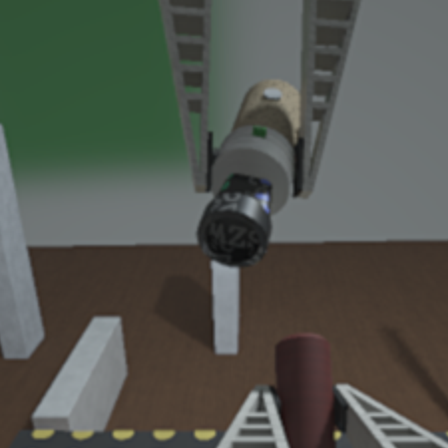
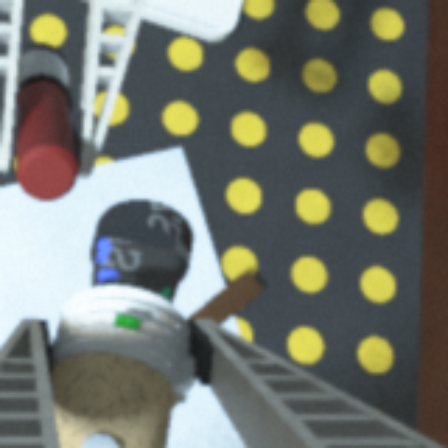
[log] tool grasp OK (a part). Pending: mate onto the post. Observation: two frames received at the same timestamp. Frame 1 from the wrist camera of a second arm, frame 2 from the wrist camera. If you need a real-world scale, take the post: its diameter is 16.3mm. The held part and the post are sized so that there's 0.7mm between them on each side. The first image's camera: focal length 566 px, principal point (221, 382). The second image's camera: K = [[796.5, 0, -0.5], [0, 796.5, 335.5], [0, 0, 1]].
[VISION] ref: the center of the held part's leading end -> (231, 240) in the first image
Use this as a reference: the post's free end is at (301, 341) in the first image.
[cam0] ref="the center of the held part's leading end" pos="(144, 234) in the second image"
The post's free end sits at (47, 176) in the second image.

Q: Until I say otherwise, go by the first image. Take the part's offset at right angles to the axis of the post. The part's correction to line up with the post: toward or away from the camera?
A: Away
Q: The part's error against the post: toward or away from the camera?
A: Toward
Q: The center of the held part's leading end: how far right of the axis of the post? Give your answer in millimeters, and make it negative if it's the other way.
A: -20.3
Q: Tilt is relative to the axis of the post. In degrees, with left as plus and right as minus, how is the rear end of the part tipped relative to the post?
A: -11°
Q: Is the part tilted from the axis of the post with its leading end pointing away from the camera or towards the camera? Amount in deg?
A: Towards, 19 deg
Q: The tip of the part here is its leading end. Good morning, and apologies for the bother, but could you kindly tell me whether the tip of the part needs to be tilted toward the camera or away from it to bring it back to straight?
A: Away
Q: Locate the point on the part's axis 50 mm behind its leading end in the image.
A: (260, 150)
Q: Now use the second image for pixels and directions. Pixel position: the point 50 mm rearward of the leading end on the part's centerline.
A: (105, 416)
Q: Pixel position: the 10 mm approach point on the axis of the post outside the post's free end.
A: (49, 194)
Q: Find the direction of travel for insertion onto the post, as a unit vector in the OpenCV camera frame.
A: [0.01, -0.60, 0.80]
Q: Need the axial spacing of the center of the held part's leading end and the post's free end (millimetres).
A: 32.2 mm
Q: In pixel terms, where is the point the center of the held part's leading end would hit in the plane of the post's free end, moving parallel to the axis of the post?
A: (127, 173)
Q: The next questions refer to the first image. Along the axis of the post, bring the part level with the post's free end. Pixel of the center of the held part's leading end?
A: (232, 337)
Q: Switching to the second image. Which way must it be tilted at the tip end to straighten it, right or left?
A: left
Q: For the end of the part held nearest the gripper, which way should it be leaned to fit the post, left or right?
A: right
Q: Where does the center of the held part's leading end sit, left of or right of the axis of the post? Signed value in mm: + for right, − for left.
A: +20.6
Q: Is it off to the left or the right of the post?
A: right
